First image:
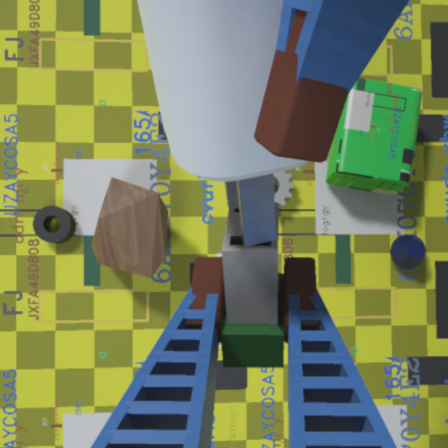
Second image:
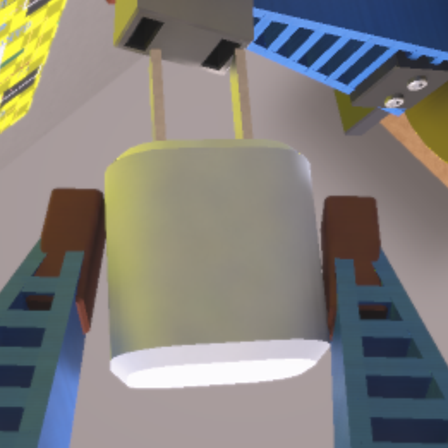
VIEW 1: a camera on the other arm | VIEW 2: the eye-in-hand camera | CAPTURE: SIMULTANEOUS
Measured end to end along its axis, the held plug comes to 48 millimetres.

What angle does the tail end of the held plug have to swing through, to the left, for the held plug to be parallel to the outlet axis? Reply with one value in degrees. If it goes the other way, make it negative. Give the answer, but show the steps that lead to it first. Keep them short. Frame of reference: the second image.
Tip at (195, 57)
30 mm back along its center line: (209, 244)
If it were straight, that would be at (193, 239)
The difference has a component of 16.4 px to the right
At about 7.1 px/mm, that's 16.4 / 7.1 = 2.3 mm
Its tail end leans asin(2.3 / 30) = 4° that way, so its tip points to the left
Answer: 4
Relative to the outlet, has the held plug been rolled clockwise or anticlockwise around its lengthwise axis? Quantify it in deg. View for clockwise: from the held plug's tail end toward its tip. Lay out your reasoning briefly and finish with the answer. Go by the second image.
Across its tip, its midline runs from (149, 56) to (241, 57)
Matched to the outlet, that would run from (152, 49) to (237, 64)
So it's rolled about 18° anticlockwise
Answer: anticlockwise, 18 degrees
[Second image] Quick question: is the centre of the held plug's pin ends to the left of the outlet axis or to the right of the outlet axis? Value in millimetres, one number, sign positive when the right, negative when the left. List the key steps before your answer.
Tip at (195, 57), outlet at (183, 45)
Gap along the axis ≈ 1.5 mm
Pushed straight in, it lands at (196, 49)
Its miss has a component of 13.1 px to the right
Scale that way ≈ 6.52 px/mm
Offset = 13.1 / 6.52 = 2.0 mm
Answer: 2.0
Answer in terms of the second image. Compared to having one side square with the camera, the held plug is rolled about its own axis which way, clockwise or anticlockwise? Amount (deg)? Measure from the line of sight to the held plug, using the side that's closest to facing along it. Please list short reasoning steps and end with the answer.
Across its tip, its midline runs from (149, 56) to (241, 57)
Square to the camera, that would run from (149, 60) to (241, 54)
So it's rolled about 8° clockwise
Answer: clockwise, 8 degrees
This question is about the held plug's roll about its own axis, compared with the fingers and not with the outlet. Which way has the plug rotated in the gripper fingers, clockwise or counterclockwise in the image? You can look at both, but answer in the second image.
Clockwise
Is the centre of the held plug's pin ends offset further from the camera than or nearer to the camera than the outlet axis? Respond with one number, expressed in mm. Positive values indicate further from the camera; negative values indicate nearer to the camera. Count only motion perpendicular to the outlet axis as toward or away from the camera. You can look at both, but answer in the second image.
0.9
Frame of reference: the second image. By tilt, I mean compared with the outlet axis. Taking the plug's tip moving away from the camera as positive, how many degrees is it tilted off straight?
-4°
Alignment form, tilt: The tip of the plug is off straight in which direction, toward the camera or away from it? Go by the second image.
The tip is off straight by 4° toward the camera.
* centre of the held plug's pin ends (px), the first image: (251, 223)
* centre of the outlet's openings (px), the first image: (252, 223)
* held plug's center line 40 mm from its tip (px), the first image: (231, 5)
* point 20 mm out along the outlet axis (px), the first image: (249, 130)
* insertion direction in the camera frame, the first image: [0.00, 0.79, 0.62]
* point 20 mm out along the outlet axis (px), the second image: (180, 162)
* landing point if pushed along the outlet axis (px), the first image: (251, 229)
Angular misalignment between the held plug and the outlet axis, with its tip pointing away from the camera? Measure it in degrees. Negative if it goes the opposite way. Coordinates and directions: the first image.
6
